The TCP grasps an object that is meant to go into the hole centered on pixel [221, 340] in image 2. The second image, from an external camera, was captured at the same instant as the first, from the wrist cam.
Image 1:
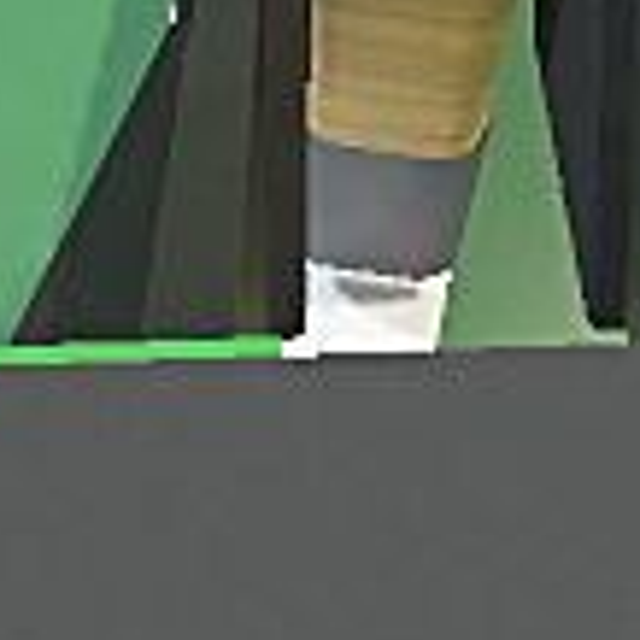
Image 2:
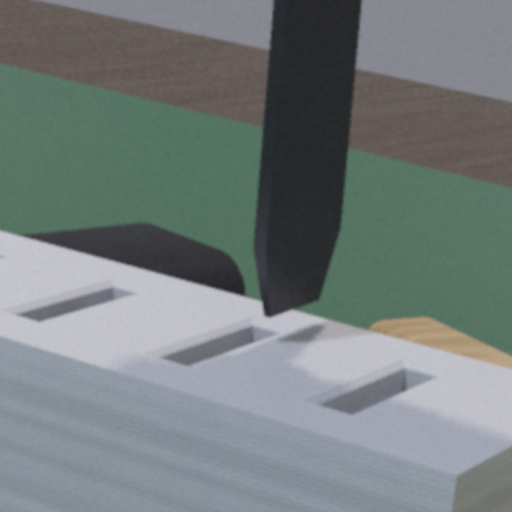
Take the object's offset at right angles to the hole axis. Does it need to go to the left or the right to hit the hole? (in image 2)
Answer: left
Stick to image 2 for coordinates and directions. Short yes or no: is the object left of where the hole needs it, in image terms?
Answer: No
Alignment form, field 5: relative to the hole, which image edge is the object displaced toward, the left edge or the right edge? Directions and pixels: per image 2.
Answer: Right edge
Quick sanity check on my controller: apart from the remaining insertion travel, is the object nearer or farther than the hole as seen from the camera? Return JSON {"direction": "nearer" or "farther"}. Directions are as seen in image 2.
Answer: {"direction": "farther"}
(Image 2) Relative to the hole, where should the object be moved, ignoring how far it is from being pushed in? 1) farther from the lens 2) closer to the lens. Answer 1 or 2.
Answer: 2
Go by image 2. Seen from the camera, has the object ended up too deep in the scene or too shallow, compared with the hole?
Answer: Too deep
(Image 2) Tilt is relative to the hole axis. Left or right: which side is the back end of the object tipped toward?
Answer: Left
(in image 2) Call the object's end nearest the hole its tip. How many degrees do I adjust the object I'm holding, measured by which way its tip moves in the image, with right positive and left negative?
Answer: -2°
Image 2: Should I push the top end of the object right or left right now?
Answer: Right
